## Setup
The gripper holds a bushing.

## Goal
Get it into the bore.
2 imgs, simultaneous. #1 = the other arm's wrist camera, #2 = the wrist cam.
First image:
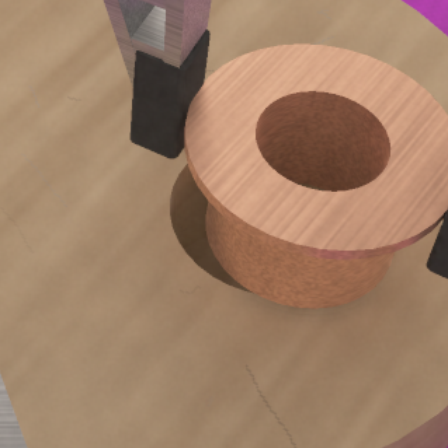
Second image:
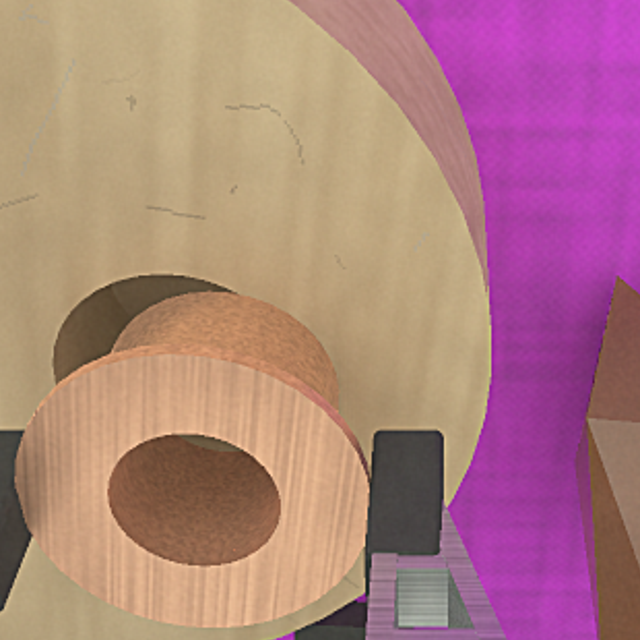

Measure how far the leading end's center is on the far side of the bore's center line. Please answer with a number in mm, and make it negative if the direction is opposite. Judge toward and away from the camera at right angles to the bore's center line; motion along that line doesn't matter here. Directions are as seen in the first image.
-2

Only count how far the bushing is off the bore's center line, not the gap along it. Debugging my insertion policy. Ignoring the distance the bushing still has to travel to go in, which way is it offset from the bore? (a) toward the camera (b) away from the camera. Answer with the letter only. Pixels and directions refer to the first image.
a
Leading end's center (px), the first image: (299, 229)
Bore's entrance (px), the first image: (268, 212)
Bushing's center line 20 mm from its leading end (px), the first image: (321, 144)
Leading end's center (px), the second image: (223, 391)
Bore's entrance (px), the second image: (178, 380)
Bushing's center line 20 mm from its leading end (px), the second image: (196, 496)
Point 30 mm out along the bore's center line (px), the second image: (126, 553)
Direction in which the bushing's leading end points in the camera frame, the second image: [0.00, -0.56, 0.83]
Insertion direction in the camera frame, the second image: [0.00, -0.59, 0.81]
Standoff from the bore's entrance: 1 mm
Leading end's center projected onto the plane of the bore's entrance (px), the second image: (224, 388)
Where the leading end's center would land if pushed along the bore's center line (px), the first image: (298, 232)
